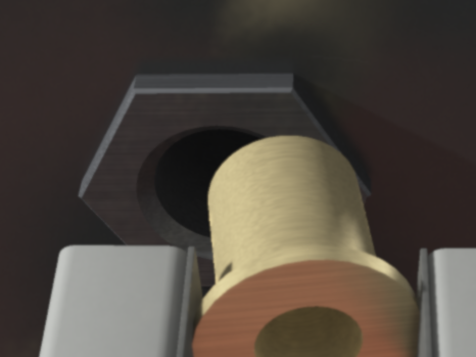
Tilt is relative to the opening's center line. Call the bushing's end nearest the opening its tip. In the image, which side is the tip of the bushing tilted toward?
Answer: Left

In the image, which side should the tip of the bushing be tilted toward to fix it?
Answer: Right

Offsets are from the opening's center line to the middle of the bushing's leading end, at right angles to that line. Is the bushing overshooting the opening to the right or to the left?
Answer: right

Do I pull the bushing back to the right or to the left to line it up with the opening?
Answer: left

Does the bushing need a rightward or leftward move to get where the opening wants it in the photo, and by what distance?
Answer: Leftward, 7 mm

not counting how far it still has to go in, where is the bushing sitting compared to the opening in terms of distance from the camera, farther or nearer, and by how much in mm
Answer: nearer, 9 mm

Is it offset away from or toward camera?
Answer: Toward

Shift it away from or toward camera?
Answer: Away
